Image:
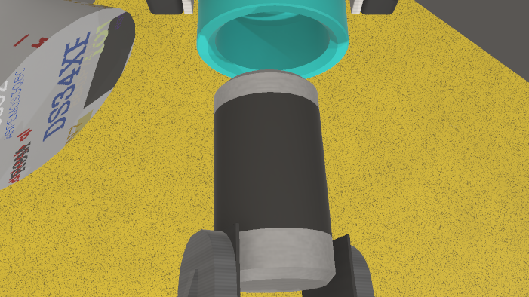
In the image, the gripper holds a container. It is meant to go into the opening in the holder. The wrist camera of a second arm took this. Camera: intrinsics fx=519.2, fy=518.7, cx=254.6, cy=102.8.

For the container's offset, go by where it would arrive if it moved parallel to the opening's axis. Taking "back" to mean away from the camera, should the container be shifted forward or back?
forward

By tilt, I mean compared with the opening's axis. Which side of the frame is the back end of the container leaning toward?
Right

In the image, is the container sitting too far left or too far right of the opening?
Left
